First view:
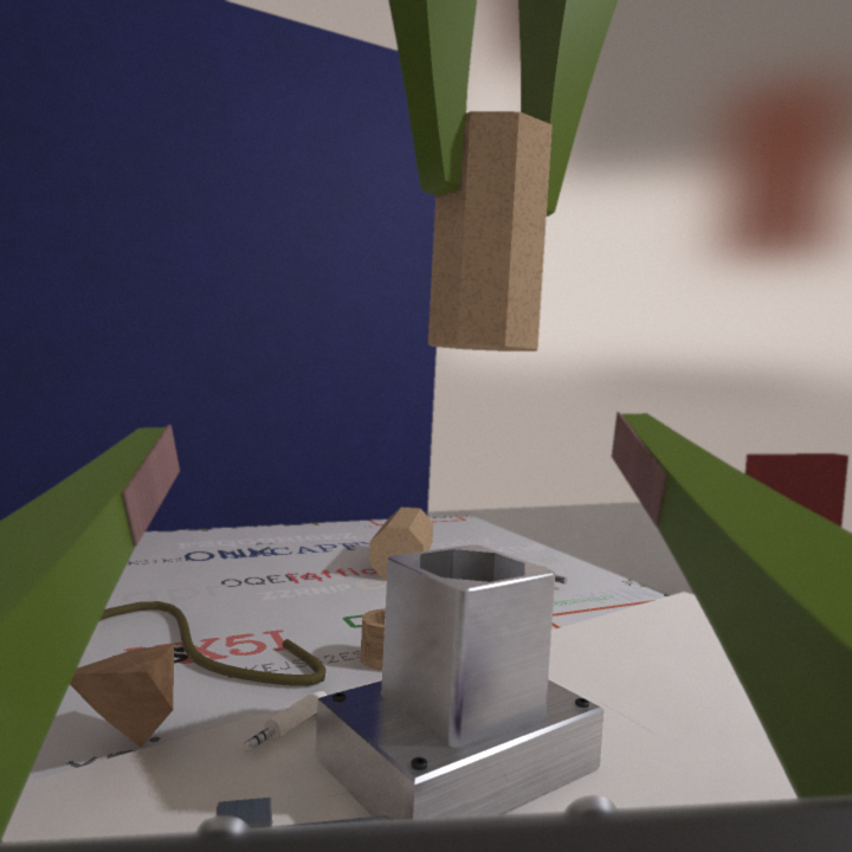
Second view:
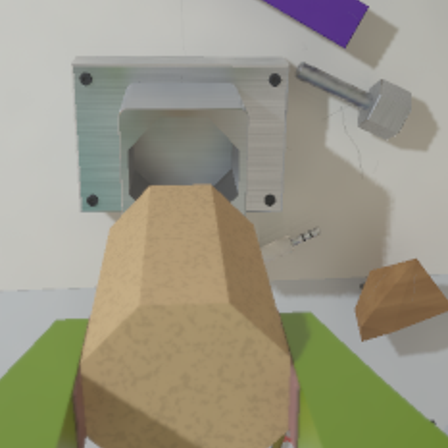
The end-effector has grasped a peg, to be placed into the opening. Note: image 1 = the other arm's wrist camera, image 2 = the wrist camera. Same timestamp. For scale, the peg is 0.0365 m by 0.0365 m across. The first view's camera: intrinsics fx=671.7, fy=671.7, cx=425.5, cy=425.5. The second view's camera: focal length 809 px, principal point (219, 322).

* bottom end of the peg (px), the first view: (483, 348)
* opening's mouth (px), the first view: (470, 564)
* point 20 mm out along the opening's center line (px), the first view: (473, 507)
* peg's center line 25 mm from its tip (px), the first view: (487, 274)
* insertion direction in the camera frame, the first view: [-0.05, 1.00, 0.07]
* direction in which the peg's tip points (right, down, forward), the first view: [-0.05, 1.00, 0.07]
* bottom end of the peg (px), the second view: (182, 254)
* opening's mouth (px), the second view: (184, 172)
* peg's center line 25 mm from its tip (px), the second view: (183, 293)
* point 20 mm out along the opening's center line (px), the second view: (184, 189)
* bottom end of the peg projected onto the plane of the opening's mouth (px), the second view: (180, 176)
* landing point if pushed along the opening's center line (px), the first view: (470, 563)

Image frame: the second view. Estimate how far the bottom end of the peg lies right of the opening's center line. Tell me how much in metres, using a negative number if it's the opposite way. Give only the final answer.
-0.0013

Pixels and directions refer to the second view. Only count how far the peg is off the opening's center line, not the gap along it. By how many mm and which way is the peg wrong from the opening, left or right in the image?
1.3 mm left

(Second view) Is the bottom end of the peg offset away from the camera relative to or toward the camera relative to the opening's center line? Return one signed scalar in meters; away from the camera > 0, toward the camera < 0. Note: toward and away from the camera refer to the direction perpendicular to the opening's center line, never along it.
0.0011

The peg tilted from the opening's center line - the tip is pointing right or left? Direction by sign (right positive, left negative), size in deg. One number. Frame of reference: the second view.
0.0

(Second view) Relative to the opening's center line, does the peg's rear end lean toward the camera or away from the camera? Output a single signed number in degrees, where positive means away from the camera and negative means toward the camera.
0.0
